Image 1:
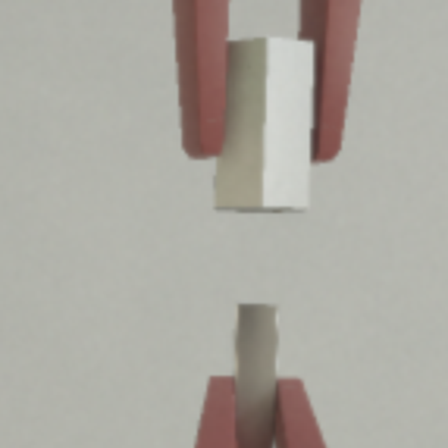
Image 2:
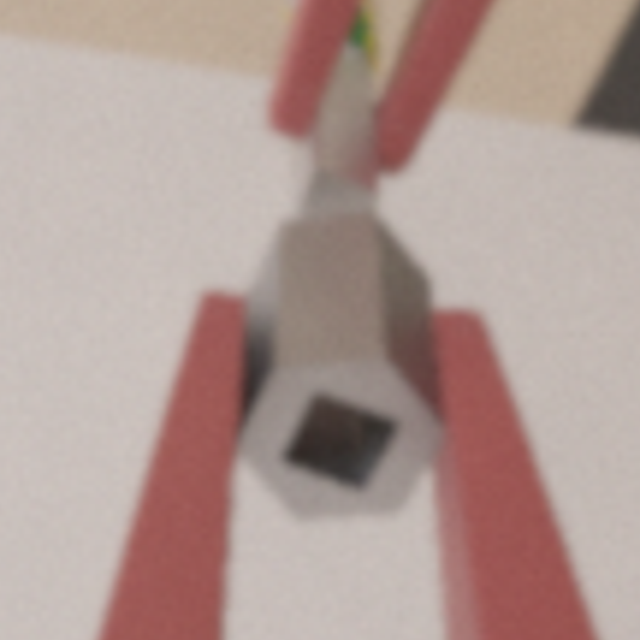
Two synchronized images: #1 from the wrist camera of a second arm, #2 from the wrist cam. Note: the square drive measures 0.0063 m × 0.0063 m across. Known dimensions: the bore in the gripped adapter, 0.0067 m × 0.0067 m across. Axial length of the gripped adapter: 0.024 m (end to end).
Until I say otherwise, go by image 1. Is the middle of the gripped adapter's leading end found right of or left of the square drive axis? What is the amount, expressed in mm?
left, 0.1 mm
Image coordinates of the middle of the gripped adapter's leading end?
(259, 210)
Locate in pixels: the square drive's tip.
(257, 303)
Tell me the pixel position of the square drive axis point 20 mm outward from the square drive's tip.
(261, 167)
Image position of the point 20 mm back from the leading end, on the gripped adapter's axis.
(264, 72)
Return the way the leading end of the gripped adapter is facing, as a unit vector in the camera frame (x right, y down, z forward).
[-0.02, 1.00, 0.07]
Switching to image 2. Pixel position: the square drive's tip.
(334, 211)
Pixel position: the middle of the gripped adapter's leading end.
(336, 285)
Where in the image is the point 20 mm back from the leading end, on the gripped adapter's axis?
(339, 415)
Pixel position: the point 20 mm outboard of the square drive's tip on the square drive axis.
(336, 323)
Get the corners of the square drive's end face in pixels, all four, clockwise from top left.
(315, 168), (382, 194), (353, 253), (287, 227)
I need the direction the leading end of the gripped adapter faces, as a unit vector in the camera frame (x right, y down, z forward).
[0.12, -0.47, 0.87]
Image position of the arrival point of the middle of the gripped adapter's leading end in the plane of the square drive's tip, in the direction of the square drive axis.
(335, 211)
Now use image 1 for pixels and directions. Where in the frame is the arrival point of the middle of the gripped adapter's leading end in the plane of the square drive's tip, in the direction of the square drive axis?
(256, 303)
